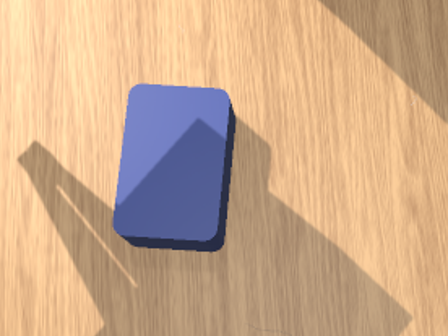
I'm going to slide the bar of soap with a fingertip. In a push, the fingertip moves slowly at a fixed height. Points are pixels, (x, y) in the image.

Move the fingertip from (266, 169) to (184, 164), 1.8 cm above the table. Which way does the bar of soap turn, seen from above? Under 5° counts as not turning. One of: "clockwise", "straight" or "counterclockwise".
straight
